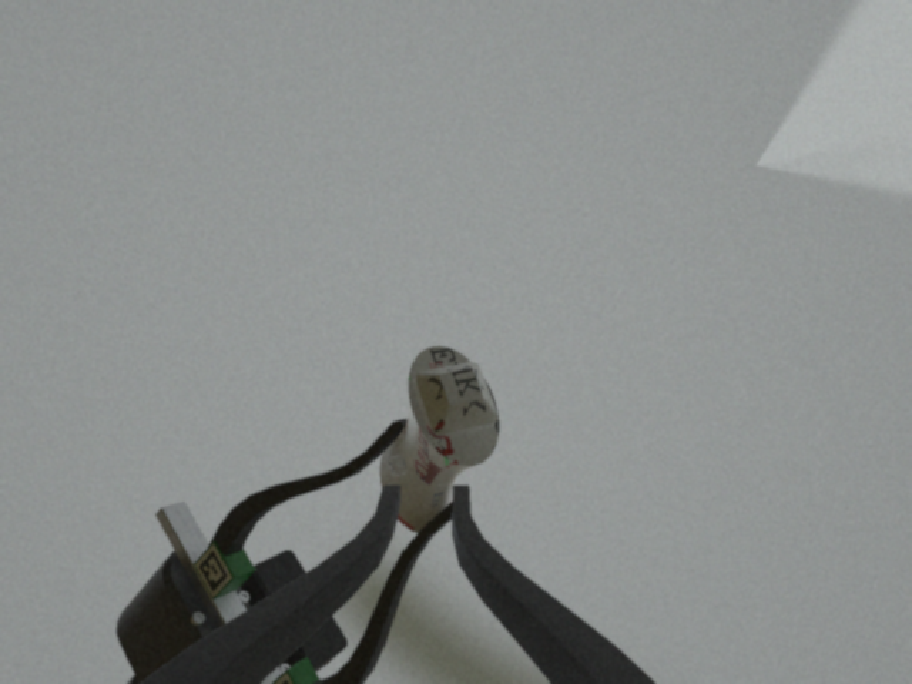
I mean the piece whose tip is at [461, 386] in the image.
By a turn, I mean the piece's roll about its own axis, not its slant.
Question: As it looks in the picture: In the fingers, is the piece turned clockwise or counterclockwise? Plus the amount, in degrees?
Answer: Clockwise, 18 deg

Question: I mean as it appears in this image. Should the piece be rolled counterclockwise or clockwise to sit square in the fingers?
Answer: Counterclockwise

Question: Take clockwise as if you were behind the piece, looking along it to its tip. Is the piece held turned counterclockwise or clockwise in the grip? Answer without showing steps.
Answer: Counterclockwise

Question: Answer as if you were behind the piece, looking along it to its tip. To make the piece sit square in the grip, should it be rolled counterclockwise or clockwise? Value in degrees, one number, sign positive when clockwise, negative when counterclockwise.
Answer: 18
